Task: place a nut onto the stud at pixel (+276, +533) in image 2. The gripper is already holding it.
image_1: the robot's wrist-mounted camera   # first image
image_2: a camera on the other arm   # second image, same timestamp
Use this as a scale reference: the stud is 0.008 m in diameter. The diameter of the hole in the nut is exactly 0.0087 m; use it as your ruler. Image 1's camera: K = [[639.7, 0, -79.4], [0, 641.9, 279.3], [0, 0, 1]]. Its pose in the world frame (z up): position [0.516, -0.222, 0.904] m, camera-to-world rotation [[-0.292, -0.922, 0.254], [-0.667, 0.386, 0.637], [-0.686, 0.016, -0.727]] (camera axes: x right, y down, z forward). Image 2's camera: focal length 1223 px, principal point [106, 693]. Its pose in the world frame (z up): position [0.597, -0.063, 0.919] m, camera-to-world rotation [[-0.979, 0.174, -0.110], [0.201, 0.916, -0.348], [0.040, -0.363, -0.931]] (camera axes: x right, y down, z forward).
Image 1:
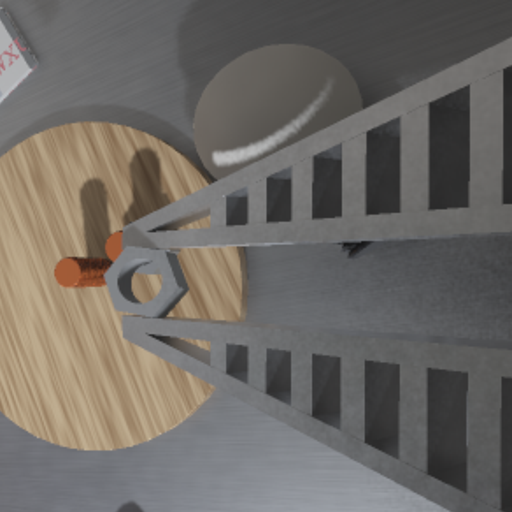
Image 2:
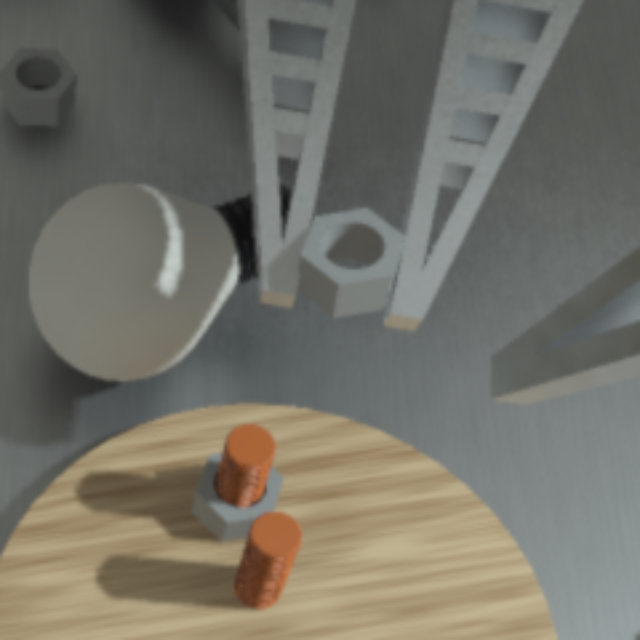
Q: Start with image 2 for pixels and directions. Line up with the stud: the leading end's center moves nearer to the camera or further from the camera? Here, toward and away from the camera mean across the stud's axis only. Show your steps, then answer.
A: Image 2: leading end at [346, 281], stud at [276, 533]
Image 1: leading end at [152, 283], stud at [66, 272]
Let g be the gap along the axis, d the offset away from image 2's camera, and s the offset to the right in image 2
s ≈ -2.1 mm
In image 2 it looks 36.7 mm out along the axis: 0.51 g + 0.86 d + 0.01 s = 36.7
In image 1 it looks -16.7 mm out along the axis: 0.51 g - 0.85 d + 0.13 s = -16.7
Solving: g = 19.6 mm, d = 31.1 mm
=> Nearer

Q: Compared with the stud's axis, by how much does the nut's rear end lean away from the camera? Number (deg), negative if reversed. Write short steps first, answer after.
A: Leading end at [346, 281]
10 mm back along its center line: [356, 227]
If it were straight, that would be at [363, 231]
The difference has a component of 2.3 px further from the camera
At about 5.79 px/mm, that's 2.3 / 5.79 = 0.4 mm
Its rear end leans asin(0.4 / 10) = 2° that way, so its leading end points nearer to the camera
=> 2
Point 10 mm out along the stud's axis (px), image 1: [45, 272]
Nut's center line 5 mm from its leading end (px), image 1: [143, 281]
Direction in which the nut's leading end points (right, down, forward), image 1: [0.64, 0.08, 0.76]
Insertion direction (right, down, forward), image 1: [0.69, -0.02, 0.73]
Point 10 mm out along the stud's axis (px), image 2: [288, 498]
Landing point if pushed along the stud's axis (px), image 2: [318, 366]
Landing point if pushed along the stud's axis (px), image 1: [189, 281]
